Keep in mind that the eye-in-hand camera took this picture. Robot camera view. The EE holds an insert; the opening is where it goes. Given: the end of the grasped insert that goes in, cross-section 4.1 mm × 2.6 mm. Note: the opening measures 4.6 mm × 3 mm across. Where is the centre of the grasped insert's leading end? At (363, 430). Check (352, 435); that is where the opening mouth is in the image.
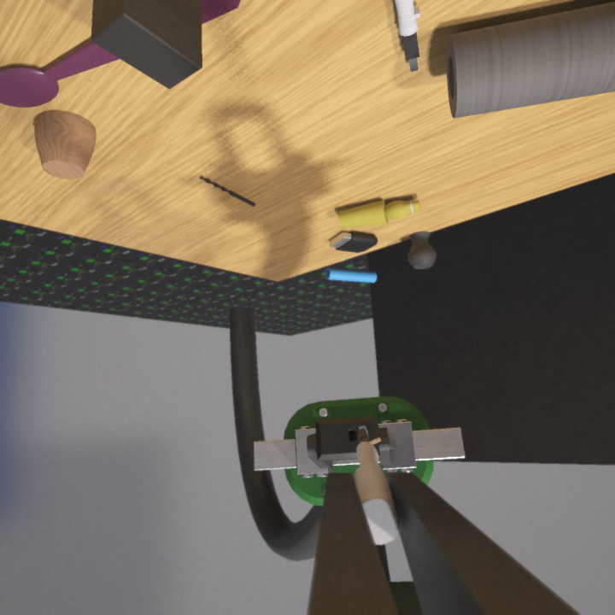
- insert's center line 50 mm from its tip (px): (371, 479)
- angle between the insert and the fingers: 3 degrees
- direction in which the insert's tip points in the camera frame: [0.07, -0.02, 1.00]
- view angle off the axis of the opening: 4 degrees
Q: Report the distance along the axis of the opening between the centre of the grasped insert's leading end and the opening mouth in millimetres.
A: Hard to tell when looking along the axis: probably 7 to 28 mm. A side view would settle it.
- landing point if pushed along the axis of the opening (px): (363, 433)
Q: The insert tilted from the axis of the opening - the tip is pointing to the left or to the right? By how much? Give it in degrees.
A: left, 2 degrees
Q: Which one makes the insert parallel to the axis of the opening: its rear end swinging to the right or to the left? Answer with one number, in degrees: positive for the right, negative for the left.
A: -2
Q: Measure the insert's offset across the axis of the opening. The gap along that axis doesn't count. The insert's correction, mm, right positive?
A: -4.4 mm
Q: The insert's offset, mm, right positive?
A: 4.4 mm
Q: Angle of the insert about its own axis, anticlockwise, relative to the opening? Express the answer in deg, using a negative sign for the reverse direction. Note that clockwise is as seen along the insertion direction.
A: +20
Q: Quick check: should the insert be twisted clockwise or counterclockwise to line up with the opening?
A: clockwise
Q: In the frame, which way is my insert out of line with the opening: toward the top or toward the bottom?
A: top
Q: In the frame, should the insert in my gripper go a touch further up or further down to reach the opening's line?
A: down
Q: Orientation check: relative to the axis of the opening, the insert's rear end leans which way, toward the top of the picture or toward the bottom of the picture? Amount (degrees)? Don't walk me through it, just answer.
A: down, 20 degrees
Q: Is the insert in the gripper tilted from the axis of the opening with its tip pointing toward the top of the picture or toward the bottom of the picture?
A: up
